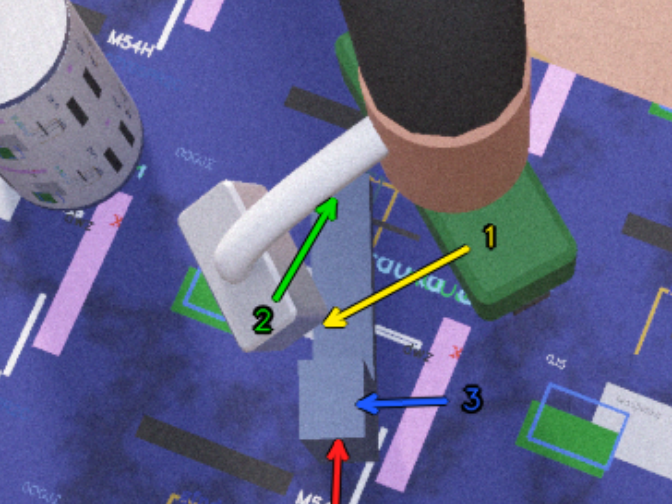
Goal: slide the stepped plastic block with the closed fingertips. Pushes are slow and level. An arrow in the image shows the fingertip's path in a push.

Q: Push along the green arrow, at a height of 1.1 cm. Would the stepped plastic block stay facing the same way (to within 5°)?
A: No.
